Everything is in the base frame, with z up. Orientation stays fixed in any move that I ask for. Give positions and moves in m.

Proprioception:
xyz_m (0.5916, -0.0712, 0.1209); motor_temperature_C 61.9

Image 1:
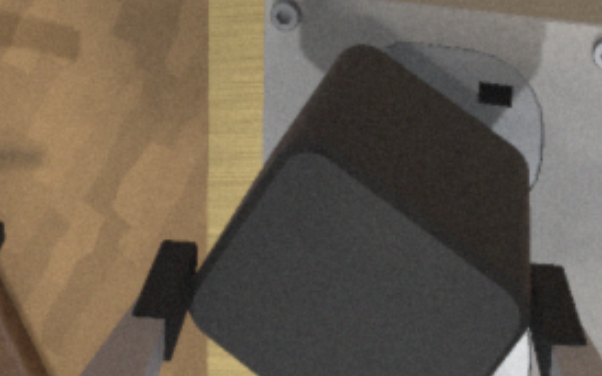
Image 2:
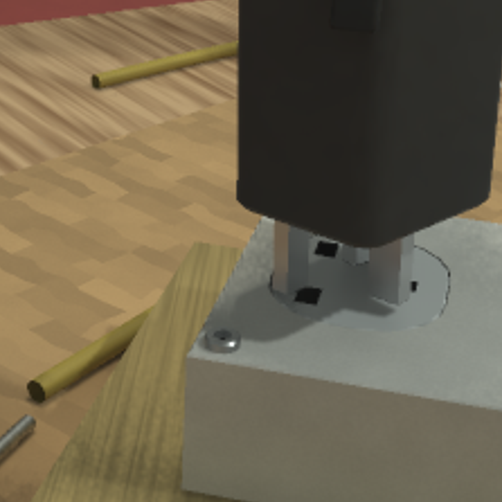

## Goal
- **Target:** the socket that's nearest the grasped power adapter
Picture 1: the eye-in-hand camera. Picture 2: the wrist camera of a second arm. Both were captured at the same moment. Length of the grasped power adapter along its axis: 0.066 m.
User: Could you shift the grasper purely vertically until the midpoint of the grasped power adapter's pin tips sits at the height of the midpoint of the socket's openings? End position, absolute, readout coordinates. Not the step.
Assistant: (0.5916, -0.0712, 0.1193)

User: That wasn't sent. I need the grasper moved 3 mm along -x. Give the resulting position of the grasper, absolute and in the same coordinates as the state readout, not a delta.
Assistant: (0.5886, -0.0712, 0.1209)
